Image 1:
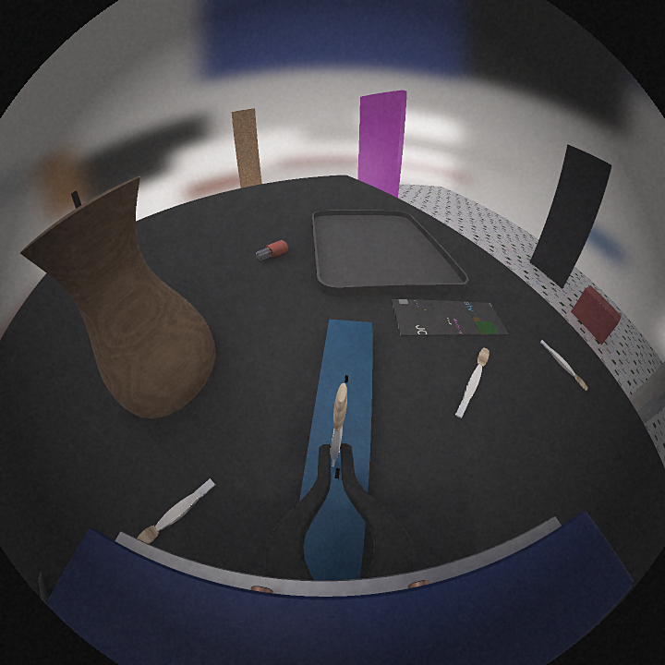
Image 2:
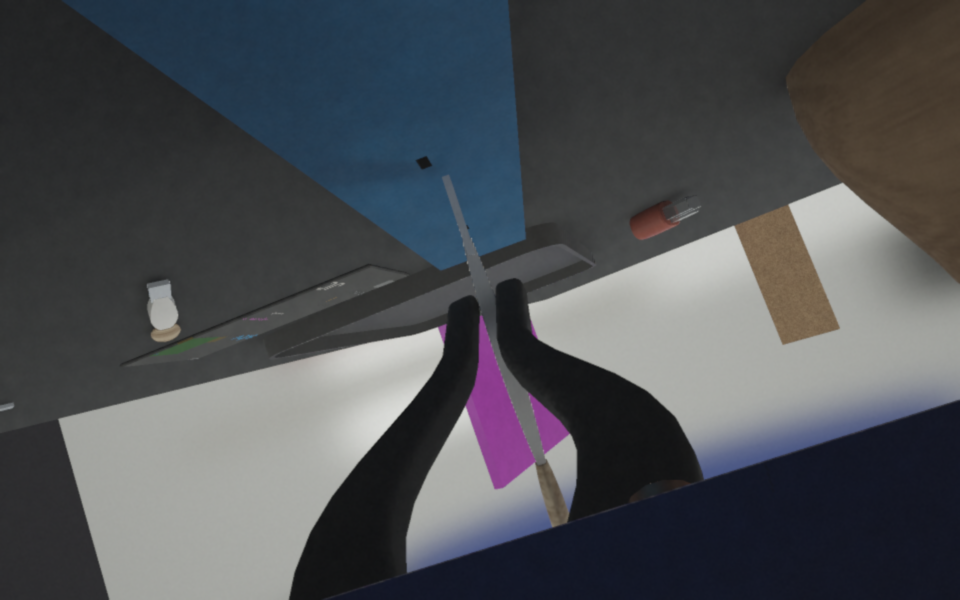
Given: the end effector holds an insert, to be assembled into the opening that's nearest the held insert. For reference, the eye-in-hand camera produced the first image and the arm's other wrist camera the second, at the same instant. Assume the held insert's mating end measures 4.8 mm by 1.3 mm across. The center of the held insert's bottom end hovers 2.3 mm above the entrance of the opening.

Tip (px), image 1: [333, 462]
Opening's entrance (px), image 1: [337, 473]
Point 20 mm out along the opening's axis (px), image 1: [338, 465]
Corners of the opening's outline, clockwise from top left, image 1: [335, 468], [339, 468], [338, 478], [334, 478]
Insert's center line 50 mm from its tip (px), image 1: [338, 424]
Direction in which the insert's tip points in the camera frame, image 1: [-0.02, 0.70, 0.72]
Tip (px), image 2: [446, 179]
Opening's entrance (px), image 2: [424, 163]
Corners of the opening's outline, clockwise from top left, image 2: [415, 160], [426, 155], [432, 165], [421, 169]
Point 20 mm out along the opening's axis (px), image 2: [464, 275]
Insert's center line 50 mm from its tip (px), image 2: [538, 455]
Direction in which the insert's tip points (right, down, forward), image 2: [-0.32, -0.95, 0.07]
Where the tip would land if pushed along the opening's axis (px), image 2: [442, 167]
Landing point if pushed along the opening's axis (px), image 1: [333, 463]
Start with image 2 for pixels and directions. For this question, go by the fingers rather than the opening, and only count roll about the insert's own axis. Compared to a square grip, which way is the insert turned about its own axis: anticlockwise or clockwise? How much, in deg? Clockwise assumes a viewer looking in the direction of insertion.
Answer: Clockwise, 11.5 degrees
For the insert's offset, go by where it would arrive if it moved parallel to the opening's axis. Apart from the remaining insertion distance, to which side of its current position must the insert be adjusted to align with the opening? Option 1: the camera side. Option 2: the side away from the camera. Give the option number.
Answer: 1
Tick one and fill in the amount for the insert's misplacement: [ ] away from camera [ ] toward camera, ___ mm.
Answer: Away from camera, 5 mm
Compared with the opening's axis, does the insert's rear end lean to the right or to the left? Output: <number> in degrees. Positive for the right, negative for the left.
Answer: -1.3
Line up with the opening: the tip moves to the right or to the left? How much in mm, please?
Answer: Left, 3 mm
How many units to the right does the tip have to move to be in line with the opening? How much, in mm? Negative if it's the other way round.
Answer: -3
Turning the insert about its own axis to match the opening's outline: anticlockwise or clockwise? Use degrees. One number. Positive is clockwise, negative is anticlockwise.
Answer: -3.8
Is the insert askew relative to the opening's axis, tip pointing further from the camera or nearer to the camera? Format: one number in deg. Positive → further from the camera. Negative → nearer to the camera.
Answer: -1.2
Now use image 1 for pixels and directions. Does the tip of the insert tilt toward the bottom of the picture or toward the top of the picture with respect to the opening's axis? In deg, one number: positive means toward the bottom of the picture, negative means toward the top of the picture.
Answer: 0.9
